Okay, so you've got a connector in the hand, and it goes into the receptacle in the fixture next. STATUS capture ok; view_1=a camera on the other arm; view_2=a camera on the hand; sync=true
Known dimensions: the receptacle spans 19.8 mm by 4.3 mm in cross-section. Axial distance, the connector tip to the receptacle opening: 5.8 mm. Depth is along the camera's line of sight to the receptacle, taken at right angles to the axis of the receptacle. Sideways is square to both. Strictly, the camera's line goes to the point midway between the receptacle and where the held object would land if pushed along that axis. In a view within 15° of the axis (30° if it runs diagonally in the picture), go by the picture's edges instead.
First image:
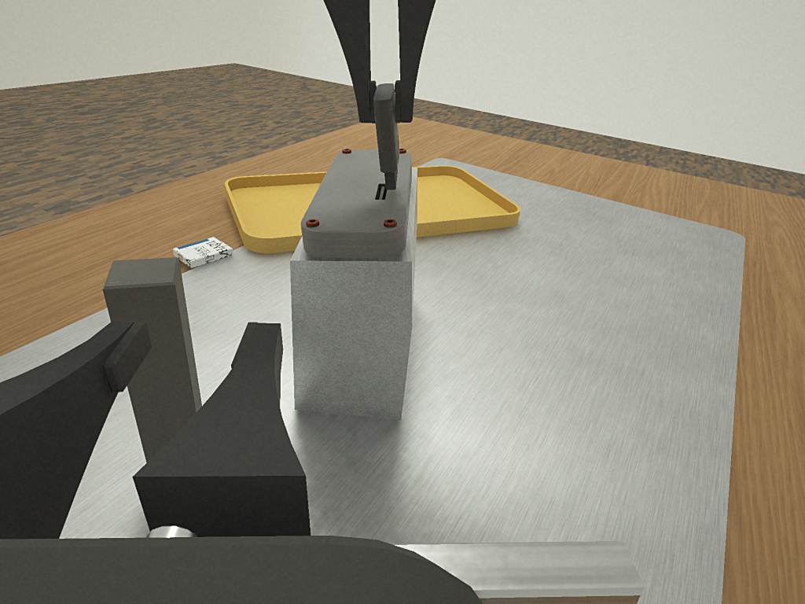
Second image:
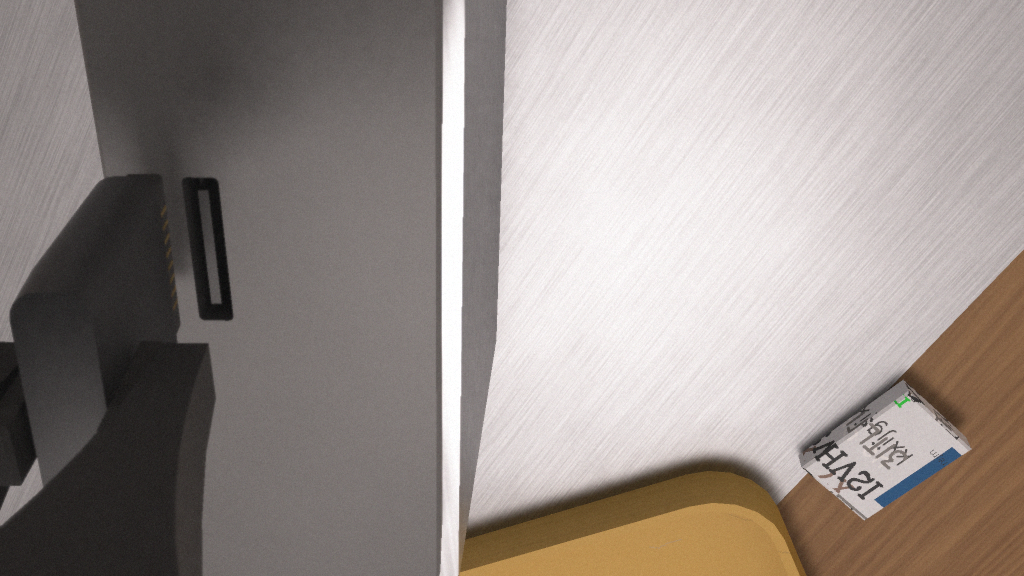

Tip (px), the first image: x=392, y=180
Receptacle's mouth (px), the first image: x=381, y=191
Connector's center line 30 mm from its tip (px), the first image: x=385, y=106
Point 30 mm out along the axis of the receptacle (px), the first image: x=379, y=118
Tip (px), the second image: x=154, y=252
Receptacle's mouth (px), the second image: x=208, y=251
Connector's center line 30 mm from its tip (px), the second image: x=85, y=384
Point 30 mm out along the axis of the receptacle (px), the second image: x=142, y=393
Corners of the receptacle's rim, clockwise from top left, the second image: x=181, y=177, x=218, y=177, x=234, y=320, x=199, y=320
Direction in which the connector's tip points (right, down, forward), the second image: [-0.09, -0.43, 0.90]
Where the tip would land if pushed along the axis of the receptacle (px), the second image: x=166, y=230
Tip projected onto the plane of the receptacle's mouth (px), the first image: x=392, y=193

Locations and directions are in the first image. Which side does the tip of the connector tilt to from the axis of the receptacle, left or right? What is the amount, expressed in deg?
Right, 4 degrees

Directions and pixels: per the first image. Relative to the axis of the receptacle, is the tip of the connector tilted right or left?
Right

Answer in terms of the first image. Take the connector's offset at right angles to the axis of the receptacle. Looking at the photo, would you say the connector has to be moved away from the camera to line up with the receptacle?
Yes

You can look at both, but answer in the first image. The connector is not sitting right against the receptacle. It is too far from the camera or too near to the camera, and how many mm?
Too near to the camera, by 3 mm.

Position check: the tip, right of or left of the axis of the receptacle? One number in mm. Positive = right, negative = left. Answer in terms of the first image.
+4

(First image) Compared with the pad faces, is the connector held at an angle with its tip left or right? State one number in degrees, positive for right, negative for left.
+3

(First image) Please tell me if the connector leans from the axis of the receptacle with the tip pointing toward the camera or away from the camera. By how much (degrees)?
Away, 4 degrees

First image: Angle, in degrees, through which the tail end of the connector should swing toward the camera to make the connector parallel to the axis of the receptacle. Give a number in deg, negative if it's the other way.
-4

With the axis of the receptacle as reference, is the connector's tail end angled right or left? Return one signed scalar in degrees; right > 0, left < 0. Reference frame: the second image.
+1
